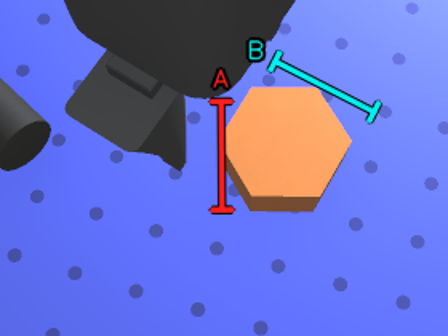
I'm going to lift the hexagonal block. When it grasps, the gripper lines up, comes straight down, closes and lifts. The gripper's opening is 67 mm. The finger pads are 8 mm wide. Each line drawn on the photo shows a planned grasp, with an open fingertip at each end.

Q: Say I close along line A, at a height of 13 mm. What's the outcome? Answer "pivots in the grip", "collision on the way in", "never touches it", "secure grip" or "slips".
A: slips
